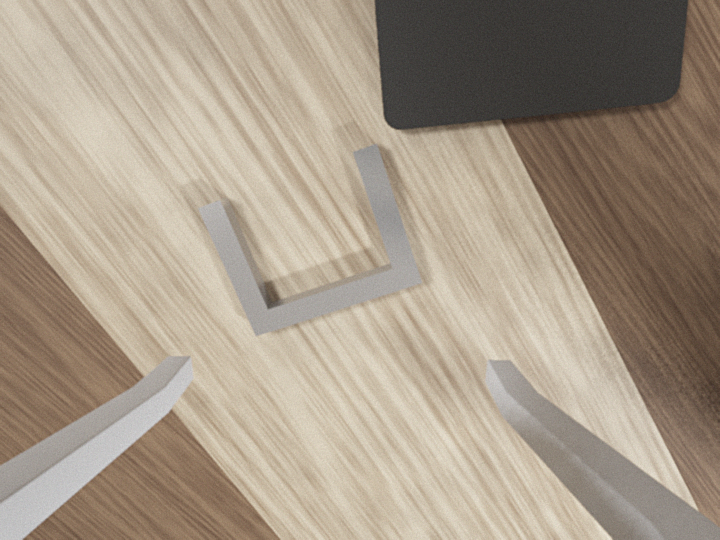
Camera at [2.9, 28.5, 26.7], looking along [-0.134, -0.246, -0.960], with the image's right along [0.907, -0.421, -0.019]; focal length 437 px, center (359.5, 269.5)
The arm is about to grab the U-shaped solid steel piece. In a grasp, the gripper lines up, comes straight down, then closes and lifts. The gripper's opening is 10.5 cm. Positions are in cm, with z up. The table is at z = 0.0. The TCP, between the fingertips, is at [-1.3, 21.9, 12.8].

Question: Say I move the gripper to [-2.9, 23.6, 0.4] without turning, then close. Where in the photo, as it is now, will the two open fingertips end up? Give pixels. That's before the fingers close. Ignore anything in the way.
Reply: [232, 257] and [400, 258]

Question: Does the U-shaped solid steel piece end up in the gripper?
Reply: No.
